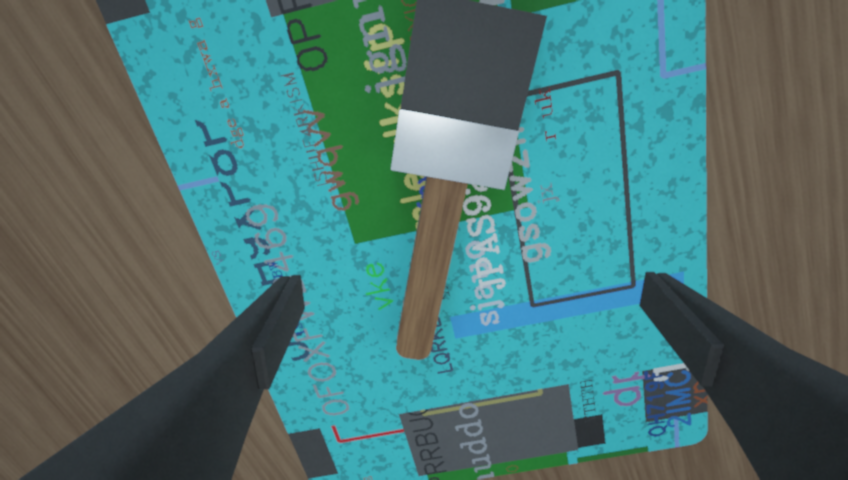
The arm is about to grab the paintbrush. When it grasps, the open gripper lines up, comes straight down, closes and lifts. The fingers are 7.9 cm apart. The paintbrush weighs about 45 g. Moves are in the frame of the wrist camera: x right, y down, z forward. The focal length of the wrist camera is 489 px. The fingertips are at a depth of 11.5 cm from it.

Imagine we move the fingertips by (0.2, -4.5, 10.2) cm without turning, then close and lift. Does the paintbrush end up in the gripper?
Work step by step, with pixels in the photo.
Open fingertips: (365, 165) and (543, 163)
Their height above the table: 0.8 cm
Way in: clear.
The fingers overlap it by 0.5 cm from their tips.
Width at the pads: 5.1 cm
Once gripped, the pads press on it about 5° from head-on.
Weight: about 45 g
Center of mass: (449, 166), 0.1 cm horizontally from the middle of where it's gripped
The pads can hold that.
Answer: Yes.

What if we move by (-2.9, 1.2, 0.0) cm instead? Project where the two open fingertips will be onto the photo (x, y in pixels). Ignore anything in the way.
(180, 344) and (517, 341)
